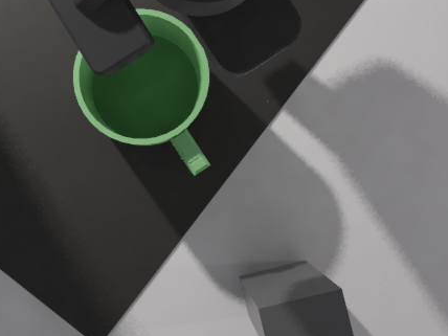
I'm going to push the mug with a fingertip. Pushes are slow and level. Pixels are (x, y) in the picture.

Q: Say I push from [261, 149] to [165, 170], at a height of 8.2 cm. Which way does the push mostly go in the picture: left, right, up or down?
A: left

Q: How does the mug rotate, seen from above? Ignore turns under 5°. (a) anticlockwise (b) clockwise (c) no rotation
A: b
